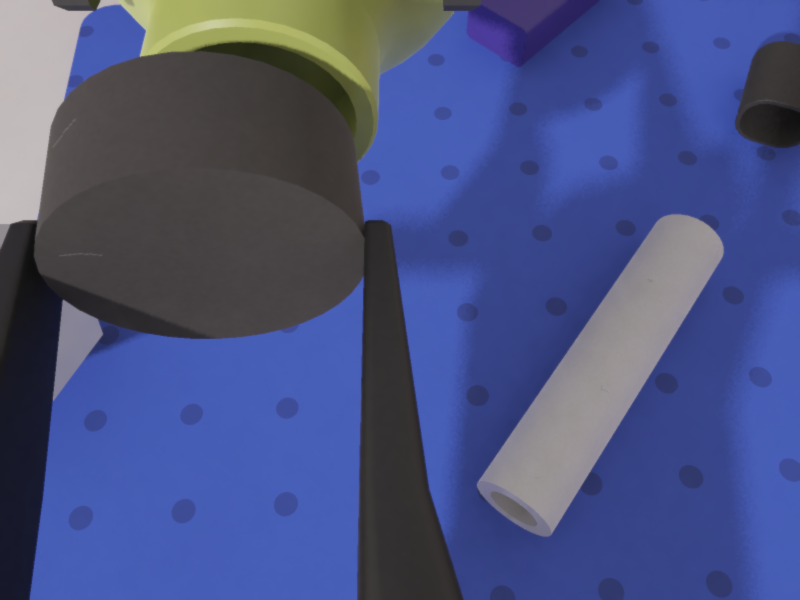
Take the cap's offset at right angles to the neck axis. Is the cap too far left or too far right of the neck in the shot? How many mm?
Left, 5.2 mm
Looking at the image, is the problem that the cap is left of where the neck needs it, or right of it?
It's left of it.
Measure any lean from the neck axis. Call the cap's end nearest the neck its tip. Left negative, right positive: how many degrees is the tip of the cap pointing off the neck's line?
-7°
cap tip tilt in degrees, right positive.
-7
